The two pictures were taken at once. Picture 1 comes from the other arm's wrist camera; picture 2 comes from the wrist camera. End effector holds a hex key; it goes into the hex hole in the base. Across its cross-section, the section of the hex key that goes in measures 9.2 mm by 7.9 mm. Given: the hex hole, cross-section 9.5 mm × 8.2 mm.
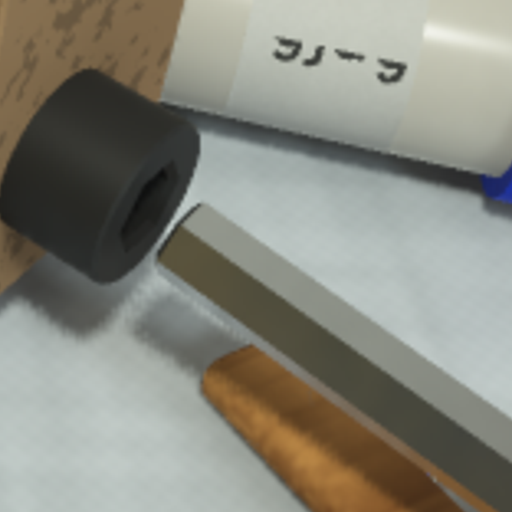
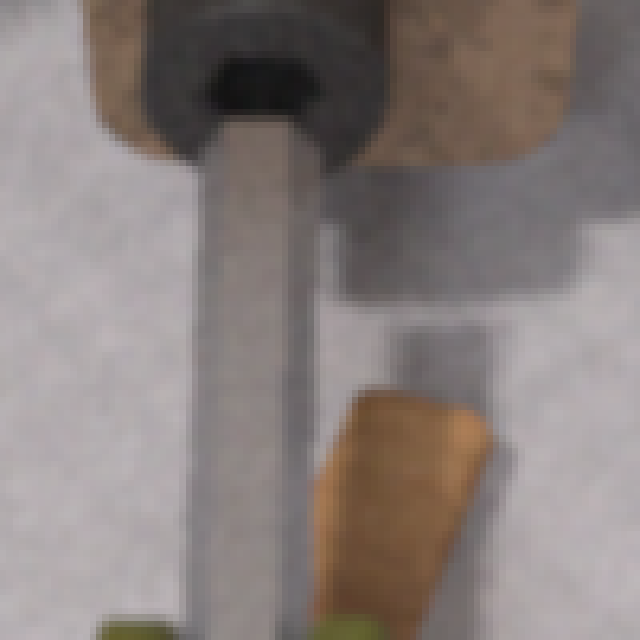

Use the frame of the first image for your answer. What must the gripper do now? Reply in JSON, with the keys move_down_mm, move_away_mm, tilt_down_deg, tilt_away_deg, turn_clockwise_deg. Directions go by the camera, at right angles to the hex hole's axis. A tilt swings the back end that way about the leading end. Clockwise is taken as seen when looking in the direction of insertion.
{"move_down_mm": -1.1, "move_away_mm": -0.9, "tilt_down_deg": -5, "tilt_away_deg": -5, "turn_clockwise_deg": 0}
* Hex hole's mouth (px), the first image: (149, 206)
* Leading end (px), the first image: (176, 234)
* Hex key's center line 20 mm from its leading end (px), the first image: (352, 362)
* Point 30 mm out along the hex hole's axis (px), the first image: (429, 375)
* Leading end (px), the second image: (261, 148)
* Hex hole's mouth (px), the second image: (263, 101)
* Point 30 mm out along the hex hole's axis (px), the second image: (250, 409)
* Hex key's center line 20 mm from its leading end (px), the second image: (254, 371)
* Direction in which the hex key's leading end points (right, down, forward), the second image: [0.02, -0.91, 0.41]
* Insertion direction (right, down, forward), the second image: [0.02, -0.86, 0.52]
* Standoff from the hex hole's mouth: 3.5 mm
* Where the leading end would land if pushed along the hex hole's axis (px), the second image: (262, 114)
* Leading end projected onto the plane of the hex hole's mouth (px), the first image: (146, 216)
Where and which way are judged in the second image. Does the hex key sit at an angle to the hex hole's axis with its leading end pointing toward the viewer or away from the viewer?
Toward
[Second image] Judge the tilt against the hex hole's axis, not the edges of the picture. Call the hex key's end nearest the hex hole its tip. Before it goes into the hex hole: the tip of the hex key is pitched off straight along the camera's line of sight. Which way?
Toward the lens
